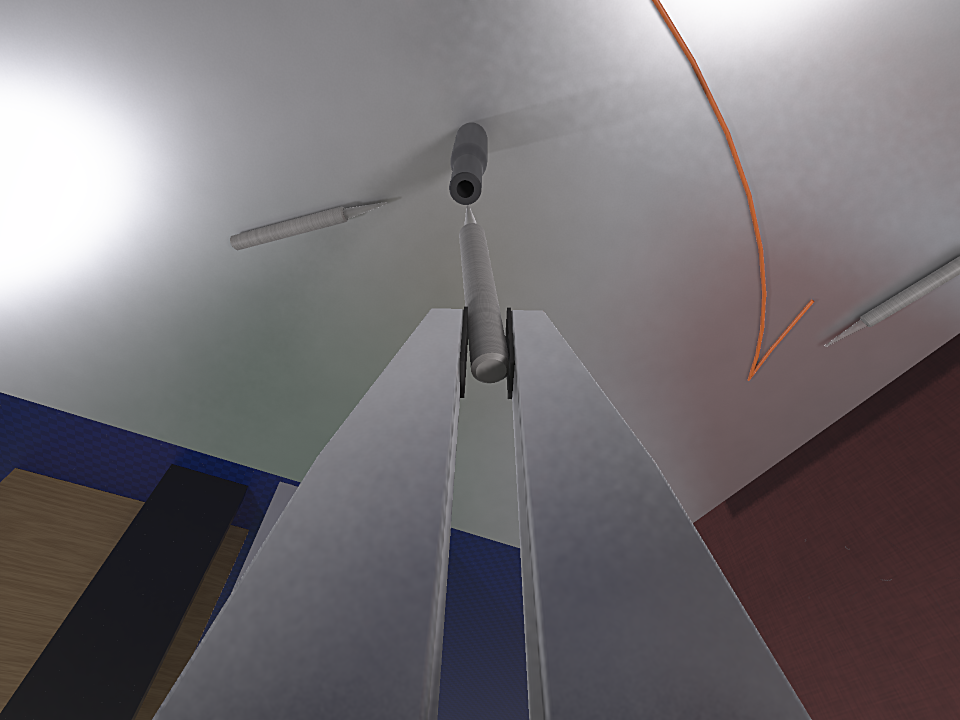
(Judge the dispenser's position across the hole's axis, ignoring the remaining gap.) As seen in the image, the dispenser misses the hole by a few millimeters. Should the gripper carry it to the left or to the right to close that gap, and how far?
To the left, 1.7 mm
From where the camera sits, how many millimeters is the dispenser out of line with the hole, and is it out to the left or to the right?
1.7 mm, to the right
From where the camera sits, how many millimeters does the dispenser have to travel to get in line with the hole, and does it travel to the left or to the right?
1.7 mm, to the left
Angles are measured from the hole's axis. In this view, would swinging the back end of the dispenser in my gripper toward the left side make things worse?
No
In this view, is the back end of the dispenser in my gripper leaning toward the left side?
No
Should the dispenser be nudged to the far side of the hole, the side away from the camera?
No
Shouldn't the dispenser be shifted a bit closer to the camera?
Yes
